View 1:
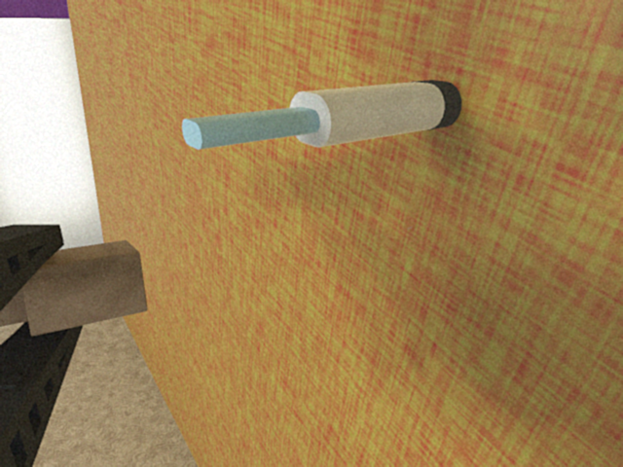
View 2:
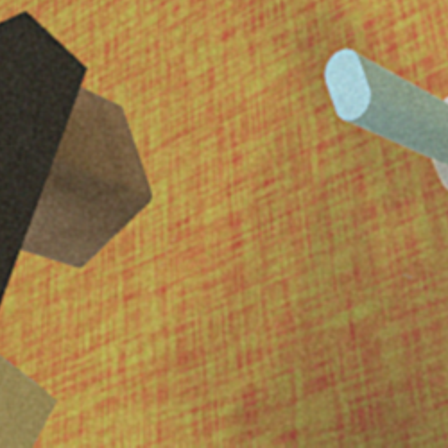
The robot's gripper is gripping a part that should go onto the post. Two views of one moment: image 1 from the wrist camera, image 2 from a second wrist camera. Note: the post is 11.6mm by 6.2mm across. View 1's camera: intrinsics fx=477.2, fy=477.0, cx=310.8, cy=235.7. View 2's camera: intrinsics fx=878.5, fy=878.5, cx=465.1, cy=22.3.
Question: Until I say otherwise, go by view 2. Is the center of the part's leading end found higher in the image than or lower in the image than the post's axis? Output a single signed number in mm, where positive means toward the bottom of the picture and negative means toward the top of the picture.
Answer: 24.0
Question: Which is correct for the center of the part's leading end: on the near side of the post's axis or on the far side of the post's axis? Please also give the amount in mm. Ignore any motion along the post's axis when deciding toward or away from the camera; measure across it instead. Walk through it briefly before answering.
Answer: View 2: leading end at x=102, y=183, post at x=347, y=84
View 1: leading end at x=136, y=273, post at x=191, y=134
Let g be the gap along the axis, d the offset away from view 2's camera, and s the offset downward in view 2
s ≈ 24.0 mm
In view 2 it looks 23.0 mm out along the axis: 0.68 g + 0.73 d - 0.1 s = 23.0
In view 1 it looks 18.0 mm out along the axis: 0.94 g + 0.3 d - 0.18 s = 18.0
Solving: g = 18.0 mm, d = 18.0 mm
Answer: 18.0 mm to the far side
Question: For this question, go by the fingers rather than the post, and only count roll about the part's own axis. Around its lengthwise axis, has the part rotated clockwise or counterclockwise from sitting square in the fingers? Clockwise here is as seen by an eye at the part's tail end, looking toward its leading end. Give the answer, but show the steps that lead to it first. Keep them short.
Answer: Across its leading end, its midline runs from x=66, y=218 to x=138, y=148
Square in the fingers, that would run from x=65, y=209 to x=140, y=157
So it's rolled about 13° counterclockwise
Answer: Counterclockwise
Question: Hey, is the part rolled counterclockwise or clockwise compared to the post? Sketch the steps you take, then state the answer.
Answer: Across its leading end, its midline runs from x=66, y=218 to x=138, y=148
Matched to the post, that would run from x=65, y=209 to x=140, y=157
So it's rolled about 13° counterclockwise
Answer: Counterclockwise
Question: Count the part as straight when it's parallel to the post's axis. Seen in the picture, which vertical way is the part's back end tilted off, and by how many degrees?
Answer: Up, 6°
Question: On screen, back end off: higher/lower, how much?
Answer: Higher, 6°
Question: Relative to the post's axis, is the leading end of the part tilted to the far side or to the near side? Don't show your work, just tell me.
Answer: Near side
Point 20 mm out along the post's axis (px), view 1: x=101, y=145
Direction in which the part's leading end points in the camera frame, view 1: [0.87, -0.15, 0.47]
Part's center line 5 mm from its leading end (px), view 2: x=71, y=171
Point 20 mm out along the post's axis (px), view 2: x=249, y=35
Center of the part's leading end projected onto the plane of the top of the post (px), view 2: x=201, y=209
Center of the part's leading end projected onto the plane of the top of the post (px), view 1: x=208, y=254
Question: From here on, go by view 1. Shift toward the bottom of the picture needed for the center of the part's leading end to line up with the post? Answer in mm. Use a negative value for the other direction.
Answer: -29.2
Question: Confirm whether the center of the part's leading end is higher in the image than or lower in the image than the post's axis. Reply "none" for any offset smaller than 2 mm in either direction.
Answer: Lower
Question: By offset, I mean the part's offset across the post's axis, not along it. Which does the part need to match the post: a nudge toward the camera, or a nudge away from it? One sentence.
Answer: It needs a nudge toward the camera.
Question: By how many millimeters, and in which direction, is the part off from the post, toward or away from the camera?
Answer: 7.3 mm away from the camera
